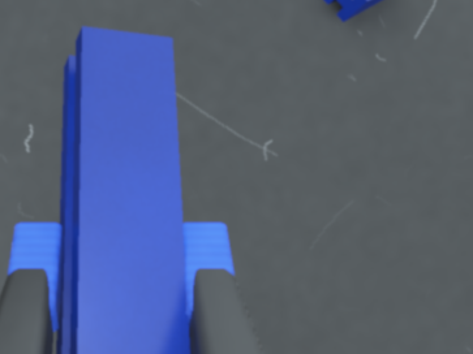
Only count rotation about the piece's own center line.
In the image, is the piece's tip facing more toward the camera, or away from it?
away

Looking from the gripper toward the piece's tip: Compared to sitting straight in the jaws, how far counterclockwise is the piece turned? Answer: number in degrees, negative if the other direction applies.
-15.6

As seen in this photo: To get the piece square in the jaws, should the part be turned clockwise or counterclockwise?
counterclockwise

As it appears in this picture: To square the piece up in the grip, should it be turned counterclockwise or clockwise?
counterclockwise

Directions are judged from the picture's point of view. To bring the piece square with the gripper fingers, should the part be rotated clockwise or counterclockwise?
counterclockwise
